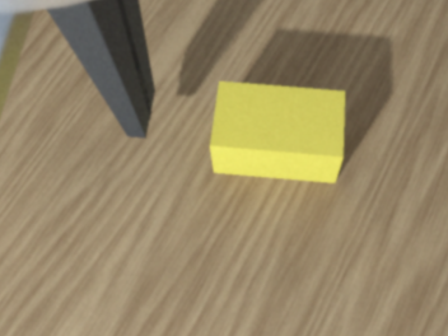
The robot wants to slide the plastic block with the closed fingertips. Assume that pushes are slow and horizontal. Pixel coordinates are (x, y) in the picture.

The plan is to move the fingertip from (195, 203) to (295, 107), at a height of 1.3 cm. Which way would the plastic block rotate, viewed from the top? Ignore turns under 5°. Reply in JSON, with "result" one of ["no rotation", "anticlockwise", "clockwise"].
{"result": "clockwise"}
